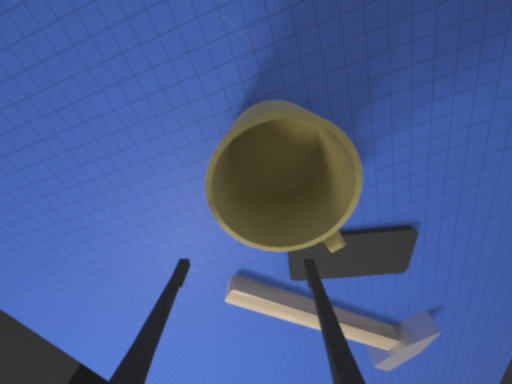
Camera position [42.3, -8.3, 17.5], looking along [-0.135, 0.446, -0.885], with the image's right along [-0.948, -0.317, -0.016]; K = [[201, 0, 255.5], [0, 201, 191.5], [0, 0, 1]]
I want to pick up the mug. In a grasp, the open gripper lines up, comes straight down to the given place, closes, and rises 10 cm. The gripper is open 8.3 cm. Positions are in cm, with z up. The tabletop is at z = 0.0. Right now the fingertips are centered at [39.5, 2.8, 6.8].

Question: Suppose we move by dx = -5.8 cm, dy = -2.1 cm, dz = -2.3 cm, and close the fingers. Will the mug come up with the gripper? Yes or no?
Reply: No

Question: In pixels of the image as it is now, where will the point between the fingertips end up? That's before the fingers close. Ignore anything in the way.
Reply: [322, 239]

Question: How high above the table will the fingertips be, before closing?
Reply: 4.5 cm

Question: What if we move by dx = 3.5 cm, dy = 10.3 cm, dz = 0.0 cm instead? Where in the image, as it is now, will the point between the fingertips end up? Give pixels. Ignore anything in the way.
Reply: [178, 328]

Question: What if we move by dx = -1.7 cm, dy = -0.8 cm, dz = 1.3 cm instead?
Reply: [272, 274]

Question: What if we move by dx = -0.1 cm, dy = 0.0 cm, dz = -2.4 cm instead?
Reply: [249, 240]

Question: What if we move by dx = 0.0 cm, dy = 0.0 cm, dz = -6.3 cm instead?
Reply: [250, 213]

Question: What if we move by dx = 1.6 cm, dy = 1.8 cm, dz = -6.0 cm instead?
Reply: [230, 224]

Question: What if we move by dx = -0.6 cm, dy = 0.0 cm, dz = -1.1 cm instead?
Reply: [254, 253]

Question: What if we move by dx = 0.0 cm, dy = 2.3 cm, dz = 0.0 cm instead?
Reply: [237, 282]

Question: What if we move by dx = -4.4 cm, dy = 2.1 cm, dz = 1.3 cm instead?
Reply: [293, 308]
